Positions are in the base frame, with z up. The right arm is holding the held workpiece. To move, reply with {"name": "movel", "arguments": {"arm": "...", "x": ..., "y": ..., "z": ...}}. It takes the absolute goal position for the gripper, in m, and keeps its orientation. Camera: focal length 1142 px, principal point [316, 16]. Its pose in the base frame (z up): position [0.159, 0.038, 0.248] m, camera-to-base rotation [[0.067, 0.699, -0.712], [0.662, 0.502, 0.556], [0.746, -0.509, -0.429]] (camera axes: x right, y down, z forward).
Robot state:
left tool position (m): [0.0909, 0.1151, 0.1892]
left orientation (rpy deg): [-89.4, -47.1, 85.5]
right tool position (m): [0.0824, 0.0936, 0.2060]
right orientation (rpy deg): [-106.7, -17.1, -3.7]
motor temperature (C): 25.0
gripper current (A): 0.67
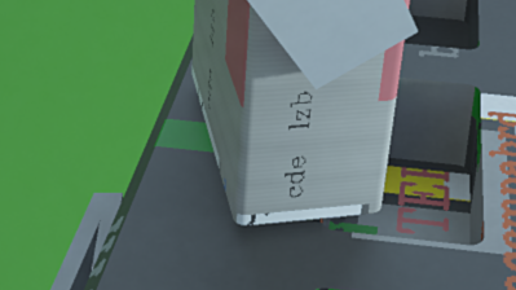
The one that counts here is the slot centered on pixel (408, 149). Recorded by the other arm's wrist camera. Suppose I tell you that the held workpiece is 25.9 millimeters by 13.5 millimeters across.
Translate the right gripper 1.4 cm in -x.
{"name": "movel", "arguments": {"arm": "right", "x": 0.0684, "y": 0.0936, "z": 0.2060}}
